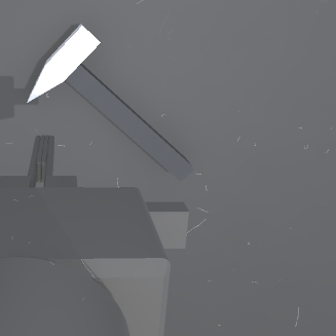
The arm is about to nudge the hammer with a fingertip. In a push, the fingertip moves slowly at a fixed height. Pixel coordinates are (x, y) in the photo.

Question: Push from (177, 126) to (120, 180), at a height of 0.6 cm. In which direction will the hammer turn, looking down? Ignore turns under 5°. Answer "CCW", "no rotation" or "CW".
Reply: CW
